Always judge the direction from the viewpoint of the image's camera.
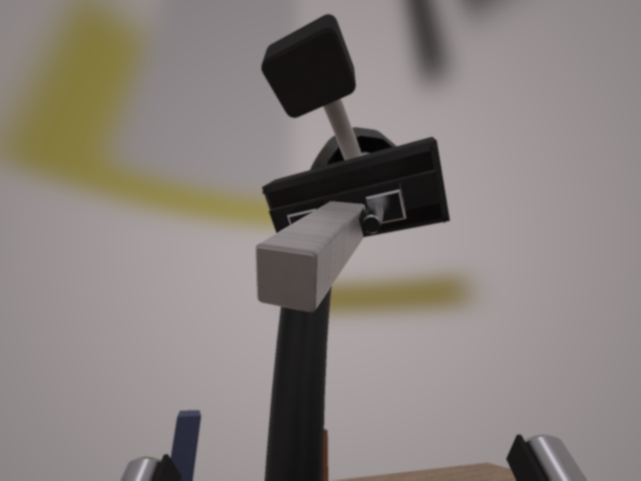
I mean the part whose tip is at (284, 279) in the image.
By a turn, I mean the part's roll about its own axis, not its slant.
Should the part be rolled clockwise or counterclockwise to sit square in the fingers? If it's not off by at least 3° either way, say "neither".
Counterclockwise
